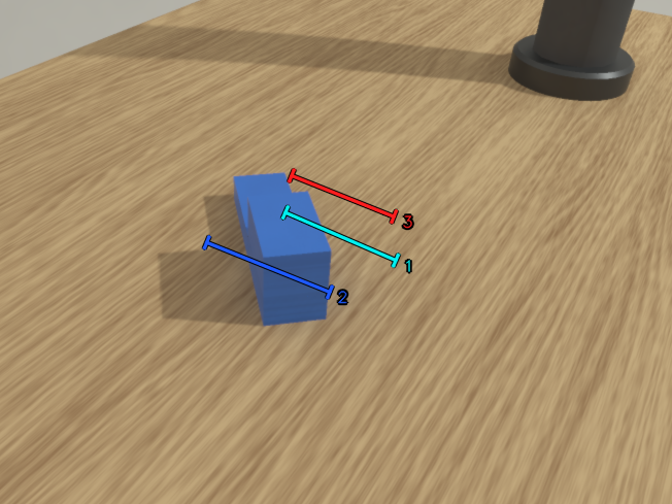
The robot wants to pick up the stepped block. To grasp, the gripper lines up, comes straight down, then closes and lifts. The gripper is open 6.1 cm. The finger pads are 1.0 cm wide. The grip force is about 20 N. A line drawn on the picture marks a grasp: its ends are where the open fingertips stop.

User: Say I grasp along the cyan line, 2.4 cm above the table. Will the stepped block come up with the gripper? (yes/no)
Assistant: no
